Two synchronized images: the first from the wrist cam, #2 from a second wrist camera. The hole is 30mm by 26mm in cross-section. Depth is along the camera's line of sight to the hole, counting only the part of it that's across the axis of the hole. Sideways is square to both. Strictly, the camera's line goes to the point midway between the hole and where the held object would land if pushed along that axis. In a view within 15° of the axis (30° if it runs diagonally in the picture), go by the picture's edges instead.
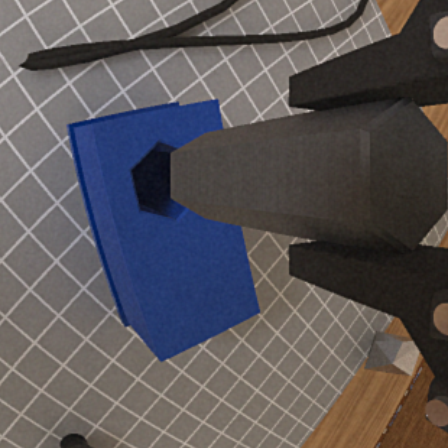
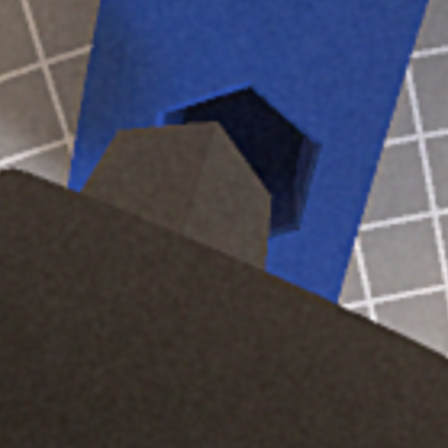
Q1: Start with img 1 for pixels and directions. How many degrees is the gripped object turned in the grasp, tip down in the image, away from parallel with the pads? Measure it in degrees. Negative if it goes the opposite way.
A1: 0

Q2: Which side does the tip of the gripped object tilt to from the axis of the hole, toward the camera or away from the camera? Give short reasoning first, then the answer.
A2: If it were straight, the gripped object would be seen about 27° from end-on
It's seen about 24° from end-on
Its back end leans 27 - 24 = 3° toward the camera, so its tip points away from the camera
So: away

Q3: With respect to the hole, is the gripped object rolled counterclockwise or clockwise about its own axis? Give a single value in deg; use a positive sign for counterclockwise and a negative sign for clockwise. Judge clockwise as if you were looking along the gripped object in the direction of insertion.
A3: -14

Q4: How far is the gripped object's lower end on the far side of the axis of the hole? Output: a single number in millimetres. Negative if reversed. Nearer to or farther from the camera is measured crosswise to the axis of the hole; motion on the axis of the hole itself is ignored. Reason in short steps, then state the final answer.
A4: Img 1: tip at [203, 175], hole at [168, 181]
Img 2: tip at [176, 200], hole at [229, 170]
Let g be the gap along the axis, d the offset away from img 1's camera, and s the offset downward in img 1
s ≈ -4.4 mm
In img 1 it looks 11.4 mm out along the axis: 0.38 g + 0.92 d + 0.03 s = 11.4
In img 2 it looks 6.6 mm out along the axis: 0.25 g - 0.34 d - 0.9 s = 6.6
Solving: g = 17.7 mm, d = 5.2 mm
So: 5.2

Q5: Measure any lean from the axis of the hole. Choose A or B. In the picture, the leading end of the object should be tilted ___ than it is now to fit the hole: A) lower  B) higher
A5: B

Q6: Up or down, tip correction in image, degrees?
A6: Up 4°
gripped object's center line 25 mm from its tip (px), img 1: [239, 175]
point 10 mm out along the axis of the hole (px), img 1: [179, 184]
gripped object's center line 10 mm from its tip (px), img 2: [167, 225]
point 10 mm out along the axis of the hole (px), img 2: [225, 185]
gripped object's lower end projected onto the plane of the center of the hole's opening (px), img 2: [189, 173]
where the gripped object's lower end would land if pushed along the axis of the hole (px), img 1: [183, 172]
